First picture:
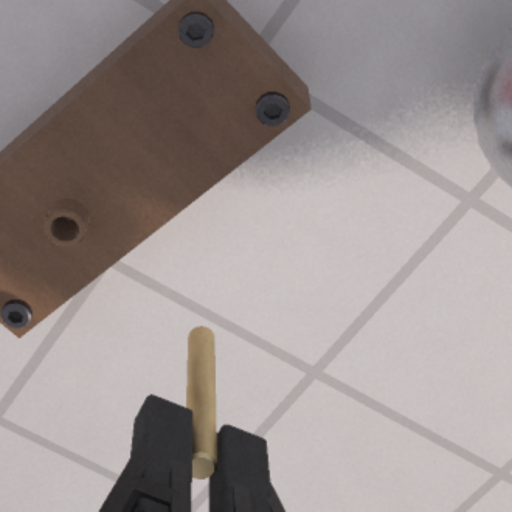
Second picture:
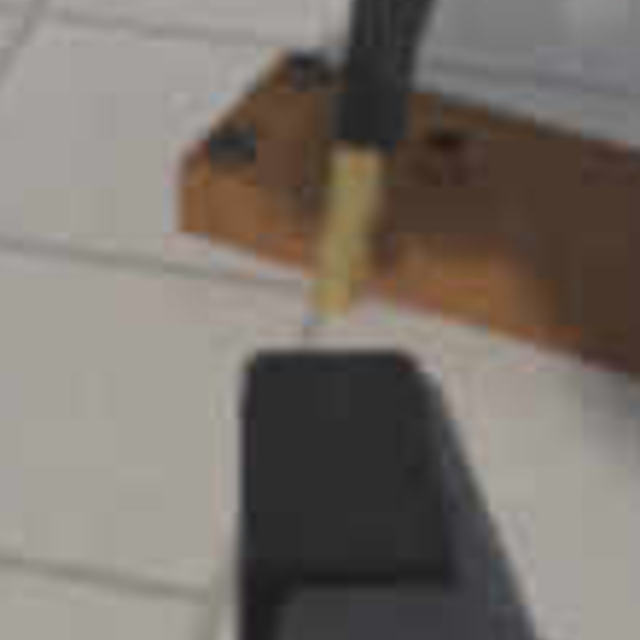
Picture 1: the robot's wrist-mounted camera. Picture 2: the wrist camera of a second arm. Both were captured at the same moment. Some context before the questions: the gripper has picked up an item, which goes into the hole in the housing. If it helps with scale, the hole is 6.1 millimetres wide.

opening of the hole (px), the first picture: x=64, y=229
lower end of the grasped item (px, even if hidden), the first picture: x=201, y=336
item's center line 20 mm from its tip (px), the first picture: x=201, y=393
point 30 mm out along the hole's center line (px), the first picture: x=33, y=319
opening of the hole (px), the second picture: x=444, y=142
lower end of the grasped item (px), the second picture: x=334, y=305
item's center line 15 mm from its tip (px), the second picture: x=352, y=205
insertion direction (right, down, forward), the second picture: [-0.02, 0.86, 0.51]
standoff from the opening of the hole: 0.4 mm
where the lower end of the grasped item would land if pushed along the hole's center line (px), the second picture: x=334, y=307
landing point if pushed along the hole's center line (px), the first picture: x=201, y=335
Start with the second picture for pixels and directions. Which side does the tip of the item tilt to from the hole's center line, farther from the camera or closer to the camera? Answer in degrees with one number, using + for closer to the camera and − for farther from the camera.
0
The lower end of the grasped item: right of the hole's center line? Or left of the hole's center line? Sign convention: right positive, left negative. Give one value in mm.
-12.6
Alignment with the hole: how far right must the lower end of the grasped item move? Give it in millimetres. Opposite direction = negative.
12.6
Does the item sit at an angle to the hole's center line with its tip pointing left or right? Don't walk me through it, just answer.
left
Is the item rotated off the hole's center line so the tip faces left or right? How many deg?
6° left
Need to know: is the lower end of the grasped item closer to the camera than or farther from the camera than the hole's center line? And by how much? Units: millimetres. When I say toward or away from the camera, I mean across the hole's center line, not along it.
37.0 mm closer
